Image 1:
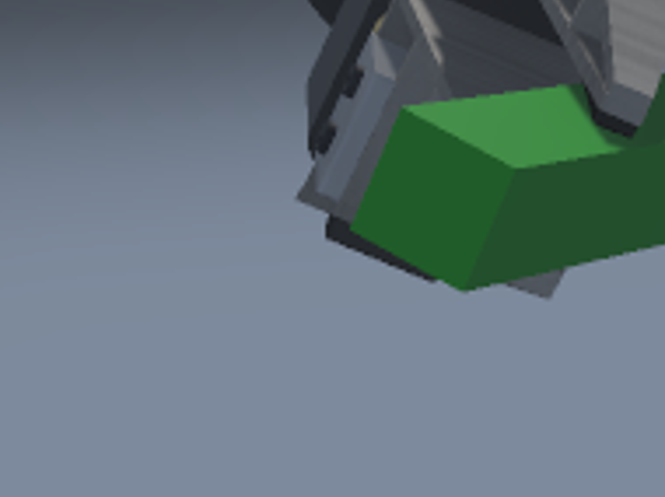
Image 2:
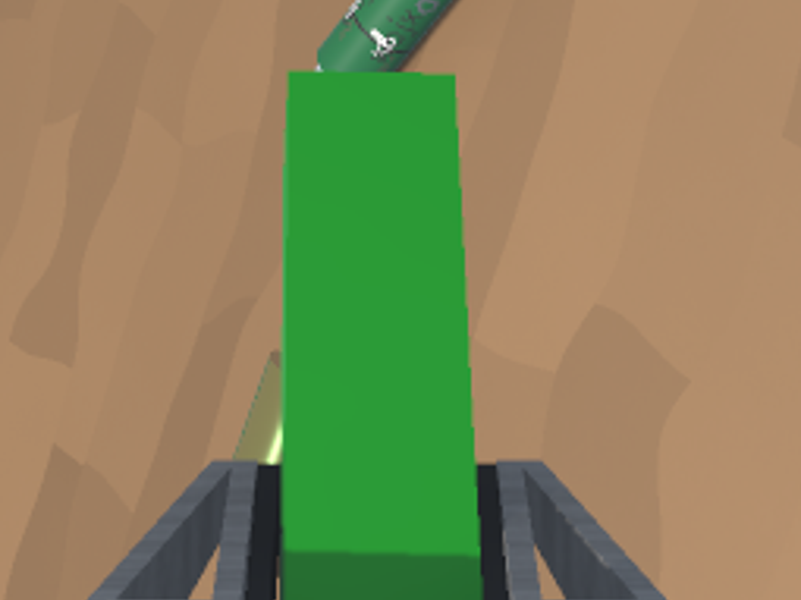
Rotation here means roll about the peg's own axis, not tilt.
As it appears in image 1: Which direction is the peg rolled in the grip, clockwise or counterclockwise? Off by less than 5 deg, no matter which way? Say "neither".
neither
